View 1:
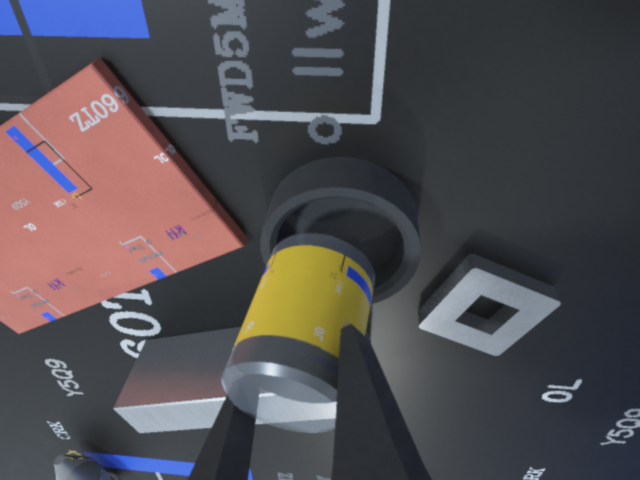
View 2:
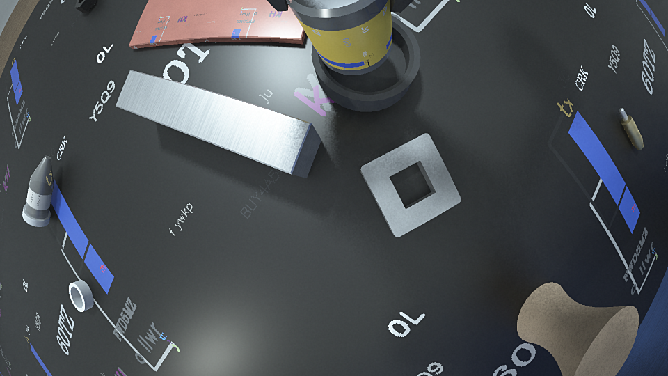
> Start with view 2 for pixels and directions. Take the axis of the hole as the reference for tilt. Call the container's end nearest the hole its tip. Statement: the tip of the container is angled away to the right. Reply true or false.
true
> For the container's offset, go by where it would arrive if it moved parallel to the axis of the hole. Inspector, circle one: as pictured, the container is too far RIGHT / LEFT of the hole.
Left
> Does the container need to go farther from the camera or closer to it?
Closer to the camera, by 0.7 mm.
